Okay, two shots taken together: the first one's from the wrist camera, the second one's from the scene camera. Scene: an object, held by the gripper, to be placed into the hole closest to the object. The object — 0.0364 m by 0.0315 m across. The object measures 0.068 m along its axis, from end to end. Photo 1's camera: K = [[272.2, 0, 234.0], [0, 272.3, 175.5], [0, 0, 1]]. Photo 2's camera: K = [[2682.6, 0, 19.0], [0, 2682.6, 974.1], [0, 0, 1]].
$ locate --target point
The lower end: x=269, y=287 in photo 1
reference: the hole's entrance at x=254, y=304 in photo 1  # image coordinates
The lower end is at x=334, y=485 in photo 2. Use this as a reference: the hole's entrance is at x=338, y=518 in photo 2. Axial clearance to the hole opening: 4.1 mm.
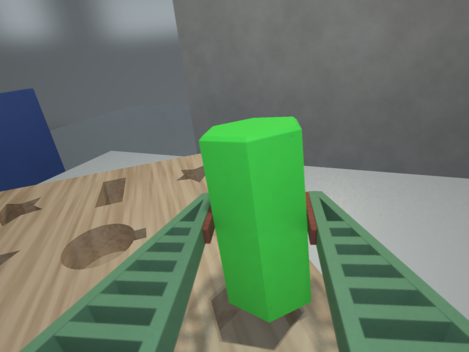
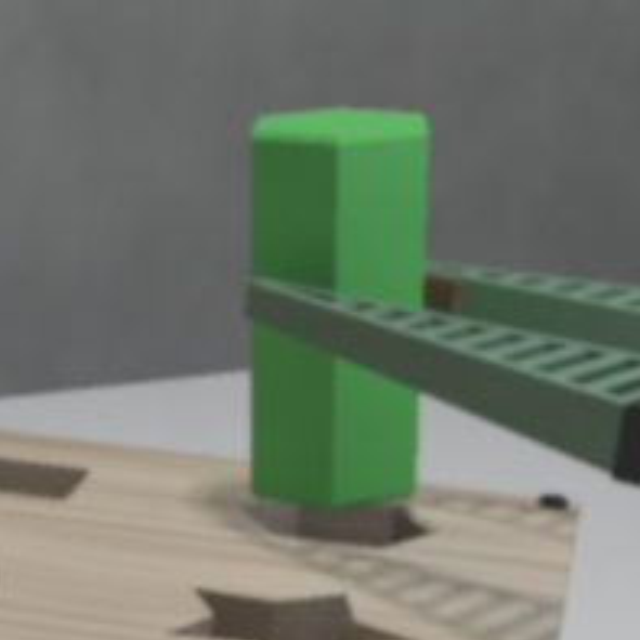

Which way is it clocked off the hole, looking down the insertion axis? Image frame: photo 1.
Clockwise

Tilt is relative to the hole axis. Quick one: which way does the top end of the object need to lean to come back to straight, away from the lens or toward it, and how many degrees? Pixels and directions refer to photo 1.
Toward the lens, 5°

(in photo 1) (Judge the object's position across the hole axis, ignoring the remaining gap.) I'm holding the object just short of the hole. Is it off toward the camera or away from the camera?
It's off away from the camera.

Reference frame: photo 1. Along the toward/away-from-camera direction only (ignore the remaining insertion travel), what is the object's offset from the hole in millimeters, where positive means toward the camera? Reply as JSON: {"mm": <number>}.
{"mm": -4.7}

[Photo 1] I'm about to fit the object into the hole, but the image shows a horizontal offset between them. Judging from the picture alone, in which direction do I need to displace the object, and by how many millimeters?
Left, 6.8 mm.

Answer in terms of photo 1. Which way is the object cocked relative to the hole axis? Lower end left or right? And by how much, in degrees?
right, 3°

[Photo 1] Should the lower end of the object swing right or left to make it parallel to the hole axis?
left
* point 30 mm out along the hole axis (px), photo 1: x=249, y=246
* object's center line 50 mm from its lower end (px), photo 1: x=256, y=175
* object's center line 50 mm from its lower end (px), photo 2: x=338, y=221
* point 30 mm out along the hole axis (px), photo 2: x=357, y=361
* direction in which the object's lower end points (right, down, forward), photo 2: [0.04, 0.90, 0.43]
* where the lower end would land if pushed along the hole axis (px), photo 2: x=331, y=505
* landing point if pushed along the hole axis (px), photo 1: x=270, y=294

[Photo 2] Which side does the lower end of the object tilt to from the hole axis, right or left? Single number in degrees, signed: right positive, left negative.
6

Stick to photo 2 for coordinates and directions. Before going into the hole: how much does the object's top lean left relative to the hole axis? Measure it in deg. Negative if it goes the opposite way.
6
